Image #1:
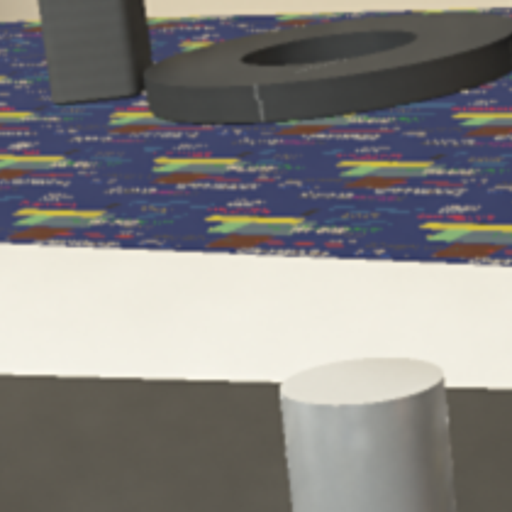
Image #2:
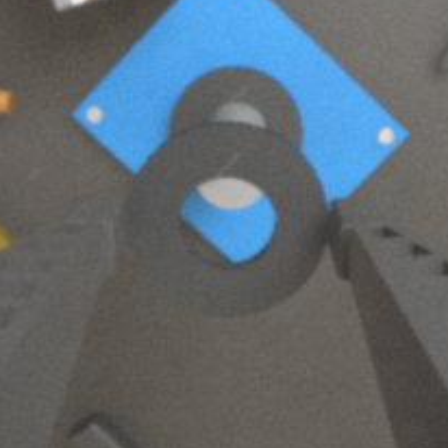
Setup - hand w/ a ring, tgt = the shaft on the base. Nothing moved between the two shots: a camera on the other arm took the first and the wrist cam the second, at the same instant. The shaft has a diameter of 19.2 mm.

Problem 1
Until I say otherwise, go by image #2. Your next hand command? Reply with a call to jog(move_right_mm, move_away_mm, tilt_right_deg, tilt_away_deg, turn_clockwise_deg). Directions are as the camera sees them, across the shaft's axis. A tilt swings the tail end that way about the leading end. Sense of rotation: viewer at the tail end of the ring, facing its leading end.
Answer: jog(0.0, -0.4, -1, 0, 0)
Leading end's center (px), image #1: [333, 85]
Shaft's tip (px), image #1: [361, 380]
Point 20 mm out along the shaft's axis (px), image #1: [345, 214]
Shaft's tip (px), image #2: [231, 173]
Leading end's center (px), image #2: [227, 218]
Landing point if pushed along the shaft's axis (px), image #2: [231, 174]
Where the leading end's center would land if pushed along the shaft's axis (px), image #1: [362, 379]
